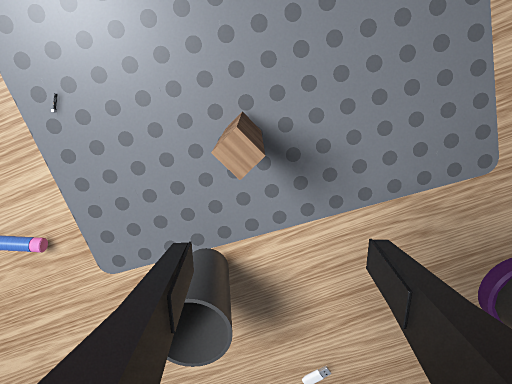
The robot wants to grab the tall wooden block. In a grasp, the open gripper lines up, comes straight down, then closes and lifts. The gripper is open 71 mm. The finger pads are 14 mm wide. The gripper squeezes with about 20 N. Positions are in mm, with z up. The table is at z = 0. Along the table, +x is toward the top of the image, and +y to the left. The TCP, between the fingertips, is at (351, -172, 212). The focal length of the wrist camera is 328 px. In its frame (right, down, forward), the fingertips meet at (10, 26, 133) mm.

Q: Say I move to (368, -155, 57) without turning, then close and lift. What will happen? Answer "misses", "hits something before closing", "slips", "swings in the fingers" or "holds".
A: holds

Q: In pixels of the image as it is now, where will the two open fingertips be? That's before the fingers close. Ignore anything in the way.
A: (203, 145) and (288, 144)

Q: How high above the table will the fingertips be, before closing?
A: 57 mm
